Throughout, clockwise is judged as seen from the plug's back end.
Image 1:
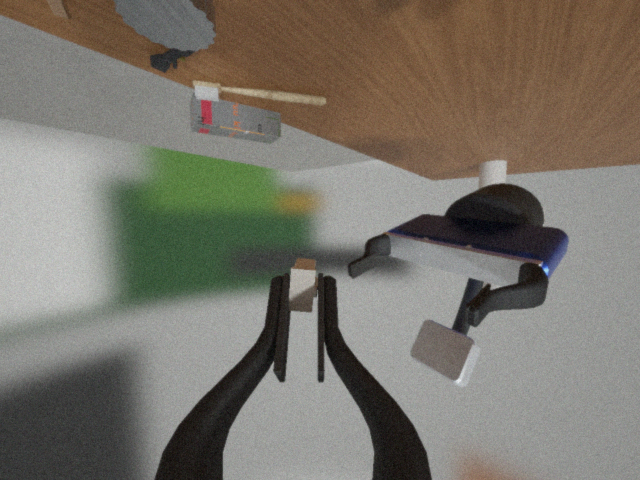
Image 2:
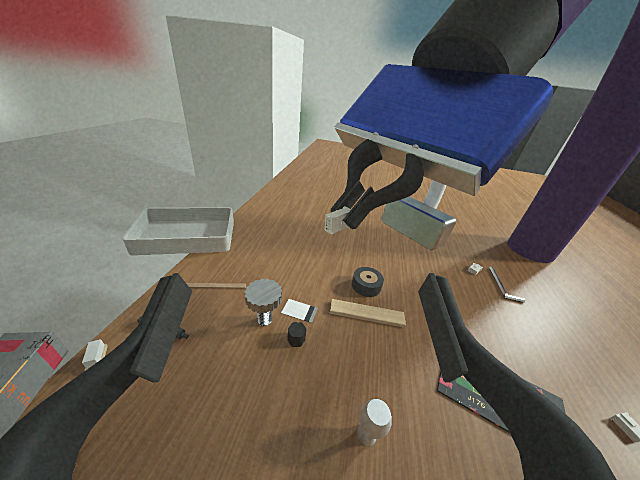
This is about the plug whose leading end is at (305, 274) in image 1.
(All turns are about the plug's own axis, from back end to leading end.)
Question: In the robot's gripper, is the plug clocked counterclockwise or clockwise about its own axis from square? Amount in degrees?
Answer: clockwise, 5.0°

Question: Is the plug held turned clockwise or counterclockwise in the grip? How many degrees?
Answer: clockwise, 5.0°

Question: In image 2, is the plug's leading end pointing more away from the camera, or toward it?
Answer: toward
